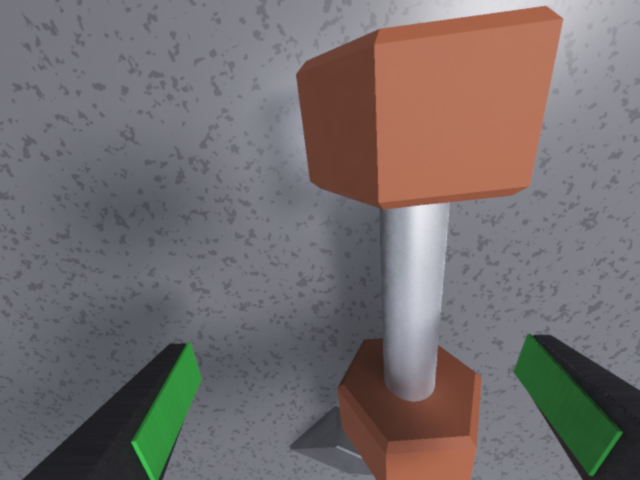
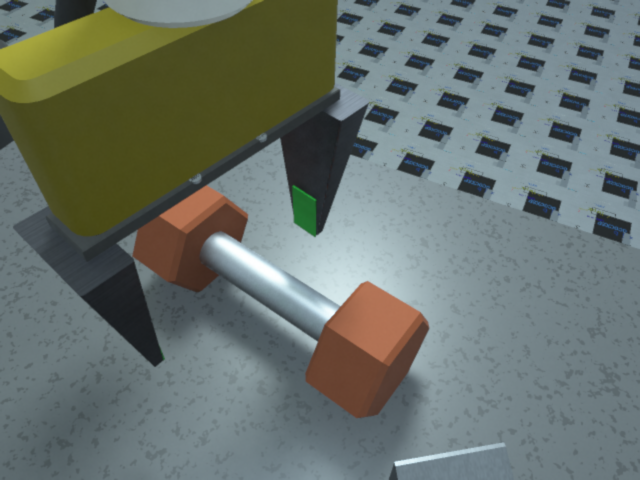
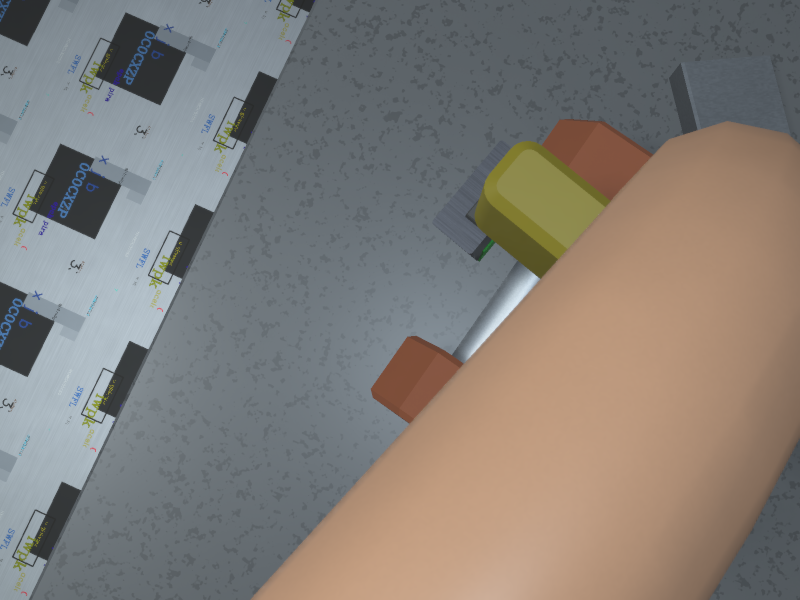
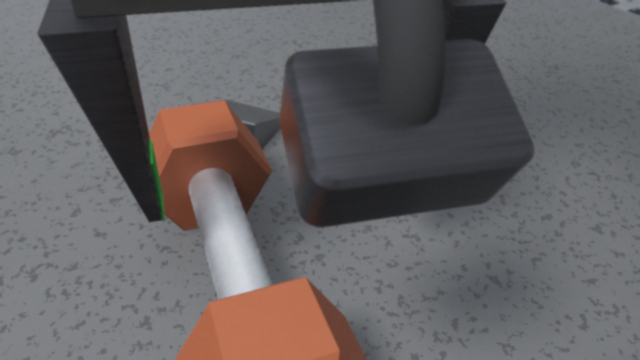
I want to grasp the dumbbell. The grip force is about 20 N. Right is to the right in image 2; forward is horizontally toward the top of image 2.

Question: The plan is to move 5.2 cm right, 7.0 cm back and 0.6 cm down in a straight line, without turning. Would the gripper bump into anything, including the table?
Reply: Yes.
